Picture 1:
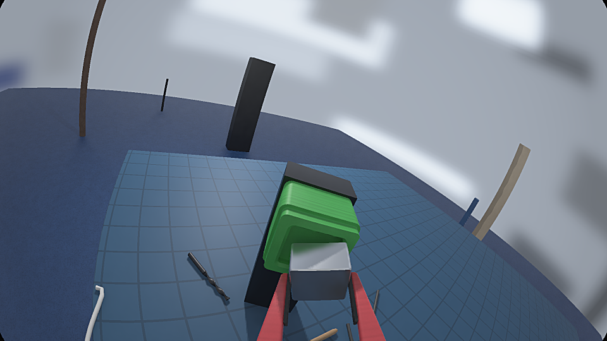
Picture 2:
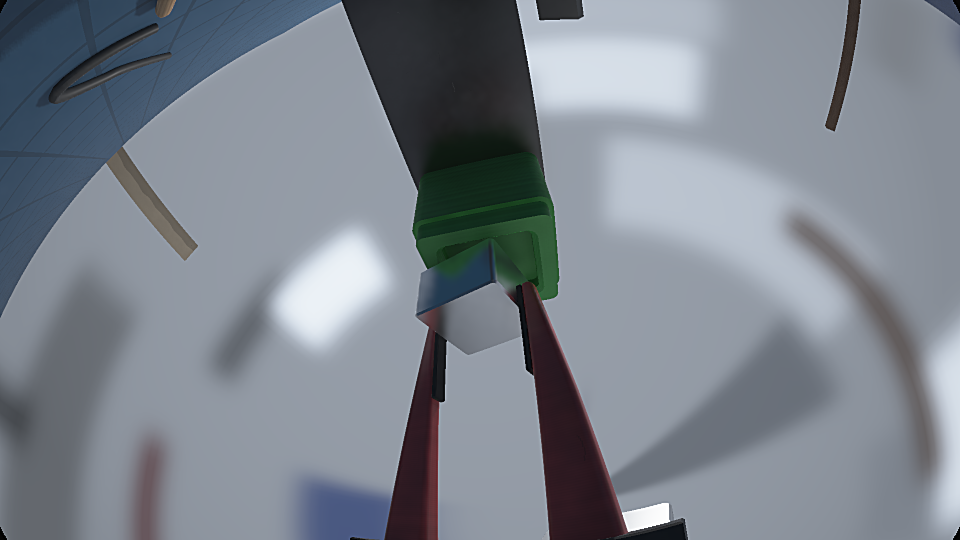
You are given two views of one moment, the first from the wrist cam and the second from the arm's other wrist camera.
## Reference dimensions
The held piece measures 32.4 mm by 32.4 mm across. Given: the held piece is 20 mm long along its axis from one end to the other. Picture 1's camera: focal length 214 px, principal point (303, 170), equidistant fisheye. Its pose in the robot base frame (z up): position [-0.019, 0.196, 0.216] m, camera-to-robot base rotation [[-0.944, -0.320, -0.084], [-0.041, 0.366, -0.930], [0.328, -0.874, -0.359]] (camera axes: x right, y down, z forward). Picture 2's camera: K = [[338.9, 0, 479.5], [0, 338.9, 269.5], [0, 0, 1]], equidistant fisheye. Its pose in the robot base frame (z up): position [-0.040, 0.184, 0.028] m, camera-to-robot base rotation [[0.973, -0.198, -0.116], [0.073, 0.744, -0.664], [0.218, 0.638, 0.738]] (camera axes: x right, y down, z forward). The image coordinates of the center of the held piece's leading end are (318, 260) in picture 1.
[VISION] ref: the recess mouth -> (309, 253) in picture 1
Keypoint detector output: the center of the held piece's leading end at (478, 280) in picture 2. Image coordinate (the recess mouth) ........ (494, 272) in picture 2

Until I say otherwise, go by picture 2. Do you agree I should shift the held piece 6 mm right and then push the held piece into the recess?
No. Tilt the held piece's tail end 3 degrees away from the camera, pivoting on its leading end. Roll it 20 degrees clockwise, as seen from its tail end. Then make that move, and guide it straight in.
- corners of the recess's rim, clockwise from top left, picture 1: (291, 227), (344, 241), (323, 275), (276, 263)
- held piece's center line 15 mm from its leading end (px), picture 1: (319, 279)
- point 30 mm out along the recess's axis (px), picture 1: (309, 292)
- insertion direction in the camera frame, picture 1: [0.01, -0.38, 0.93]
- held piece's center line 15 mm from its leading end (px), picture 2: (478, 311)
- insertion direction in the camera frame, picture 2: [-0.05, -0.75, 0.66]
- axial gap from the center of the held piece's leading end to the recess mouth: 3 mm
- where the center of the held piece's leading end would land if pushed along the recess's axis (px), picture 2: (477, 274)
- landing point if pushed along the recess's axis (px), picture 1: (318, 256)
